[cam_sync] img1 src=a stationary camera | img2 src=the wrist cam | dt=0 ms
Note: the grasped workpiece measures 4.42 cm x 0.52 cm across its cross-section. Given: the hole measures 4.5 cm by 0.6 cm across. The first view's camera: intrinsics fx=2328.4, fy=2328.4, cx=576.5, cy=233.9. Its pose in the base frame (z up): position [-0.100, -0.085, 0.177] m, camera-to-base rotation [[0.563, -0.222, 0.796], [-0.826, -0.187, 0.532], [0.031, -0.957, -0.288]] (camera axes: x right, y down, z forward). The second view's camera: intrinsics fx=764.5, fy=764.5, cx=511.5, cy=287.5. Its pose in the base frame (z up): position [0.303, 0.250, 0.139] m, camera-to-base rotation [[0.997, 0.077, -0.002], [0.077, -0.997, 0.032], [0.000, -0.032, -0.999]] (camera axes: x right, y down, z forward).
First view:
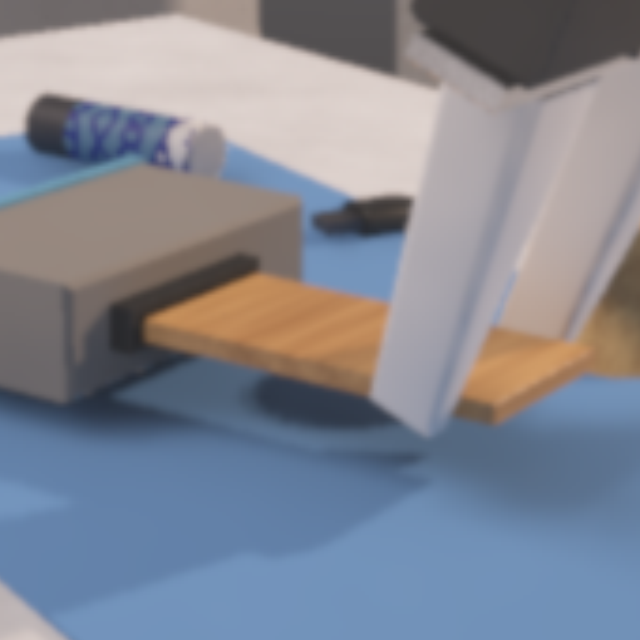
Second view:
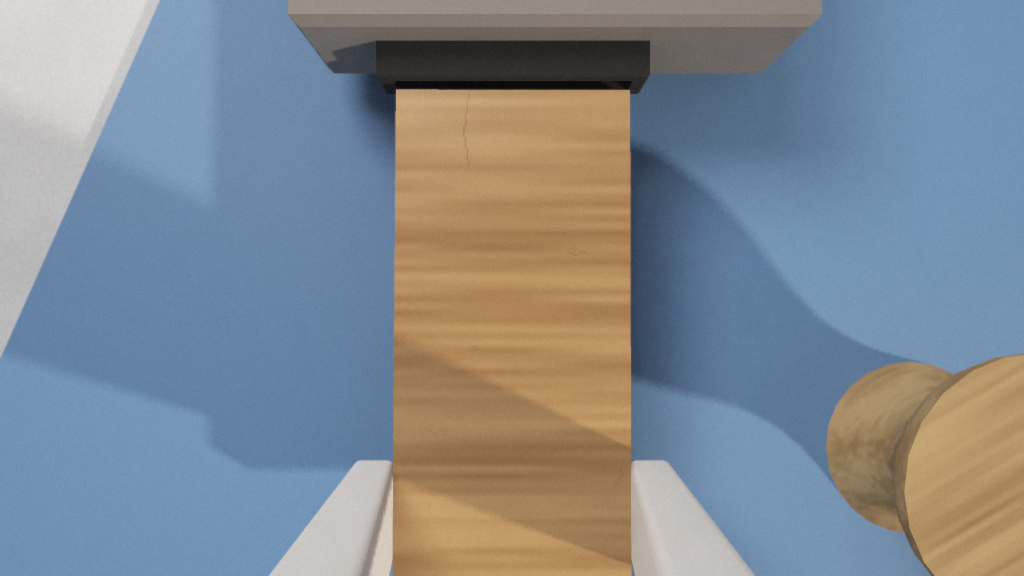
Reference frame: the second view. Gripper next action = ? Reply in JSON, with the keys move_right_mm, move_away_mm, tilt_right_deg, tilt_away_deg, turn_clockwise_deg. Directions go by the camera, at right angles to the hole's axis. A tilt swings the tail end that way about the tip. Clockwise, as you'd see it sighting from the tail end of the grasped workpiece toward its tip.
{"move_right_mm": 0.0, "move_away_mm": -0.1, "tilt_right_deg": 0, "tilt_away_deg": 0, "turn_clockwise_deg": 0}
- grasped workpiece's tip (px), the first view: [202, 306]
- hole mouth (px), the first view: [198, 304]
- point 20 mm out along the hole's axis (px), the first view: [263, 319]
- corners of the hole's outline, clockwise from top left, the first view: [138, 317], [254, 270], [254, 292], [138, 341]
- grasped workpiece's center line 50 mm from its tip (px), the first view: [370, 345]
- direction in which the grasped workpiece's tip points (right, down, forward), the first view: [-0.87, -0.17, 0.47]
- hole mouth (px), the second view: [512, 85]
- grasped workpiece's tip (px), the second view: [512, 92]
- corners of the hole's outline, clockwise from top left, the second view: [393, 81], [632, 81], [627, 90], [398, 90]
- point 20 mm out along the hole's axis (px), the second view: [512, 189]
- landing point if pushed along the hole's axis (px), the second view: [512, 86]
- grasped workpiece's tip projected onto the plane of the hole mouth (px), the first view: [198, 305]
